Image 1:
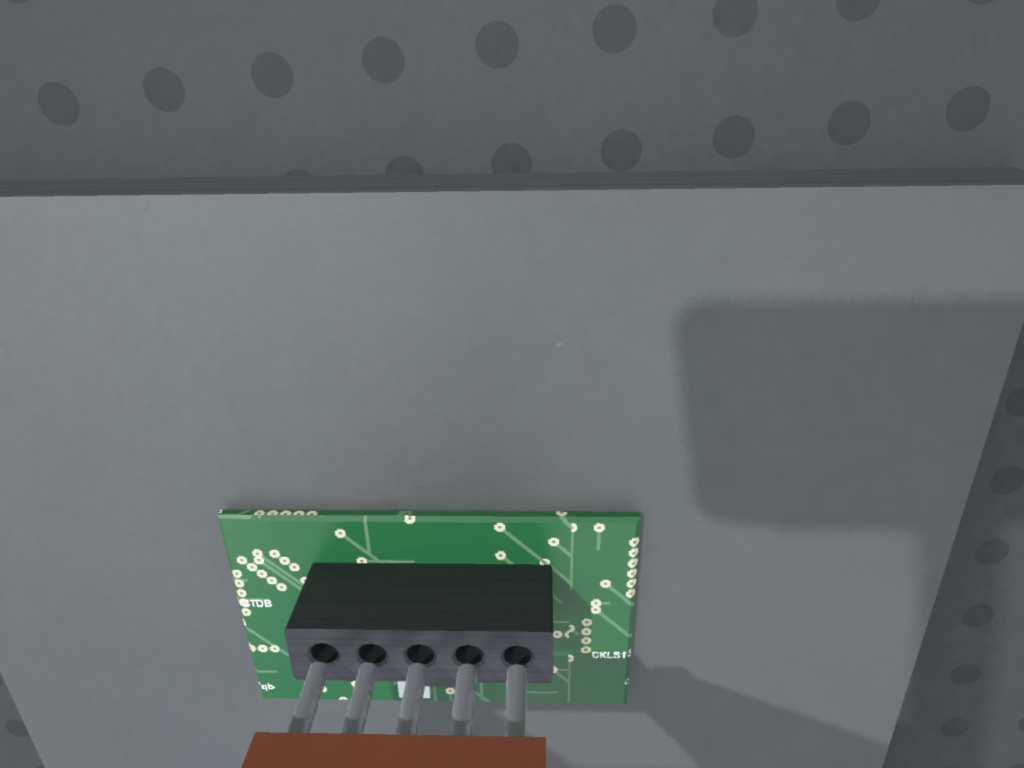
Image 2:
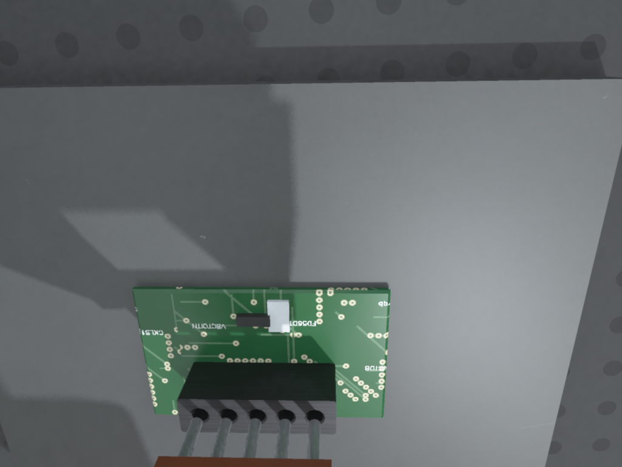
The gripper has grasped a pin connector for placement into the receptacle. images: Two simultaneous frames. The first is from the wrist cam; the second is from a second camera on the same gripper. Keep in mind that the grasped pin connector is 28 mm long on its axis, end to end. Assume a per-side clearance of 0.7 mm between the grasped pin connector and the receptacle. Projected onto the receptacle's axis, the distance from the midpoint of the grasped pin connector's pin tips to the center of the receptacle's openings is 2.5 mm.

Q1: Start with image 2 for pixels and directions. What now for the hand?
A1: It's lined up and straight, so guide it straight in.
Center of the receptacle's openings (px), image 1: [420, 656]
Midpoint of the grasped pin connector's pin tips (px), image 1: [417, 670]
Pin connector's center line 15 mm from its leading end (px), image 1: [402, 753]
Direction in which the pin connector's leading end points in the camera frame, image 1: [0.03, -0.45, 0.89]
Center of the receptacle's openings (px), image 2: [256, 416]
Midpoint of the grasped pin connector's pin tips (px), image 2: [255, 422]
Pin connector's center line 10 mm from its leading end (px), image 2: [249, 453]
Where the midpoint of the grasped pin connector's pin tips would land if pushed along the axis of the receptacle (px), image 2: [256, 416]
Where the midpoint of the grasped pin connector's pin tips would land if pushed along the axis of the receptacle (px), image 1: [420, 658]
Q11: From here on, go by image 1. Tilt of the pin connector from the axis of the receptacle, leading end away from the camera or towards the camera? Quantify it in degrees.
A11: 0 degrees
